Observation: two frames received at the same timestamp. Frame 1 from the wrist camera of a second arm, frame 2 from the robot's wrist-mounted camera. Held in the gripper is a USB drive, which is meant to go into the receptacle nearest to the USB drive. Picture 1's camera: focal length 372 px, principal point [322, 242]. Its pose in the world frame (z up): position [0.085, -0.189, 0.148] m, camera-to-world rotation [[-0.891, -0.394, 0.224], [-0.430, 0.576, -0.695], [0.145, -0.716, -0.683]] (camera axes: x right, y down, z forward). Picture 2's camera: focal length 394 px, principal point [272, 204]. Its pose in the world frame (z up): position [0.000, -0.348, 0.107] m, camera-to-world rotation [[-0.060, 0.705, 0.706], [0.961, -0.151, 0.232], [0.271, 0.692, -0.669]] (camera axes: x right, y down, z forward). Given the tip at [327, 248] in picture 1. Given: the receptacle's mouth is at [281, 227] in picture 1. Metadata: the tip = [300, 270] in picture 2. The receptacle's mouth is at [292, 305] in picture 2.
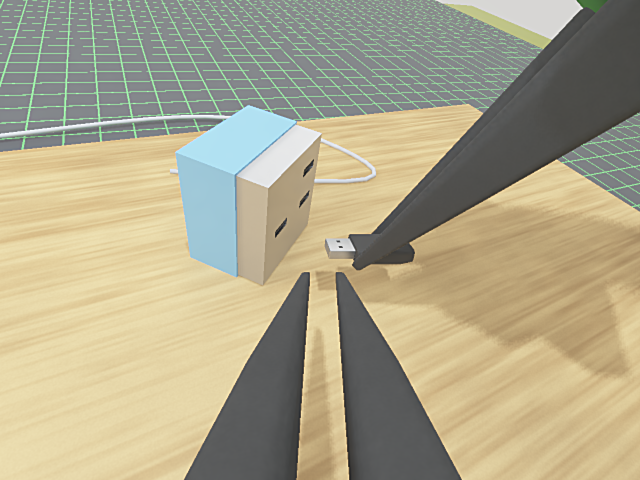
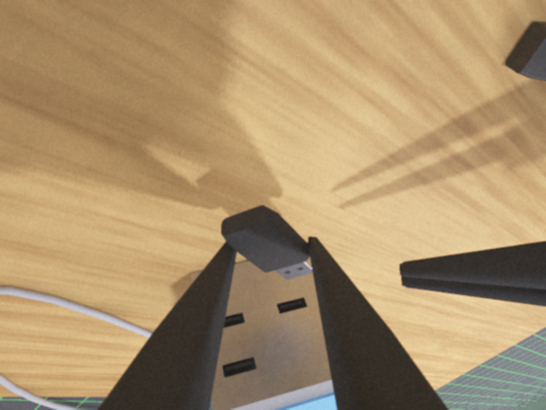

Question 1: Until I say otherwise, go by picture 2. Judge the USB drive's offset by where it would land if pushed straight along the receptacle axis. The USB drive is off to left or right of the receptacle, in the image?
Right

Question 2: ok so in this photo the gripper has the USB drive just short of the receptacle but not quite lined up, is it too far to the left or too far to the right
too far to the right

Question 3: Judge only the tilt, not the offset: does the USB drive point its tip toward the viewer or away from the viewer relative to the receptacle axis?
away

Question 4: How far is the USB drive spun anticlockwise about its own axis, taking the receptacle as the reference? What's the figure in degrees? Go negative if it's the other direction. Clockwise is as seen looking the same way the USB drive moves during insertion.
-16

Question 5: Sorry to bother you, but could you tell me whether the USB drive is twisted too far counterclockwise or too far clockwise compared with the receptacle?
Clockwise

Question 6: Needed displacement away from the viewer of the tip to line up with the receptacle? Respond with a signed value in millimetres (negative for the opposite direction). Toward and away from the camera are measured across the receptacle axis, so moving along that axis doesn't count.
0

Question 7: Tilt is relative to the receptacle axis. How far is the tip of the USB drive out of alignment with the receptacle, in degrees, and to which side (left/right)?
28 degrees, right

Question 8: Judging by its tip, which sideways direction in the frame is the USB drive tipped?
Right
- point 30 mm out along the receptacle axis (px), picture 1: [338, 250]
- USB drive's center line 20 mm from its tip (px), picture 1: [368, 248]
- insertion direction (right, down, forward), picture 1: [-0.91, -0.36, 0.19]
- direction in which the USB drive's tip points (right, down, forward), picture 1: [-0.98, -0.01, -0.20]
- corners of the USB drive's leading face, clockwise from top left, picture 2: [285, 269], [314, 261], [315, 272], [286, 280]
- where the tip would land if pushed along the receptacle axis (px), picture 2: [296, 305]
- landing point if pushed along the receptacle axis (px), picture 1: [279, 229]

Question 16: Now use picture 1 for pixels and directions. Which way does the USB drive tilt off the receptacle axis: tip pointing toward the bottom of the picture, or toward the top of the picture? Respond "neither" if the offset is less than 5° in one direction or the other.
down

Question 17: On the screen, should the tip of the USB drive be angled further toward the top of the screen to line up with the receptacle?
Yes
